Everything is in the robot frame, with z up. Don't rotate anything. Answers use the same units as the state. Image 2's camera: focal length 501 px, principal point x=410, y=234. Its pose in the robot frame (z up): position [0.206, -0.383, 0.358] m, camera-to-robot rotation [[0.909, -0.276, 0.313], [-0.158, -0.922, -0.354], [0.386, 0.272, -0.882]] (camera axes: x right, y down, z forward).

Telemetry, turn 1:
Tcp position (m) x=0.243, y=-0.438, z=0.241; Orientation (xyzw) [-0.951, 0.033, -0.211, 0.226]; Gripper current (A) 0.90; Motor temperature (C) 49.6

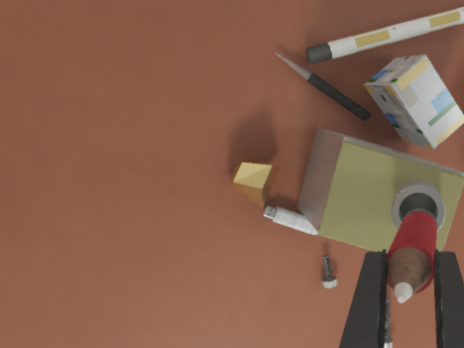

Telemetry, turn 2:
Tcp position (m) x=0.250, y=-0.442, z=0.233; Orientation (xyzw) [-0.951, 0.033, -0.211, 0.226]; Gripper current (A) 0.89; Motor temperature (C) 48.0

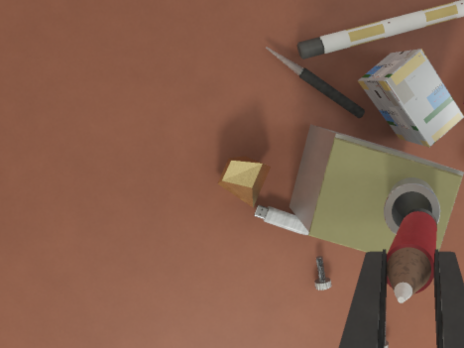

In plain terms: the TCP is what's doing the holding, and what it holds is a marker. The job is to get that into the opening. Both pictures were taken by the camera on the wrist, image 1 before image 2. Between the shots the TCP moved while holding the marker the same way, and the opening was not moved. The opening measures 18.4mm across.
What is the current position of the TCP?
x=0.250, y=-0.442, z=0.233
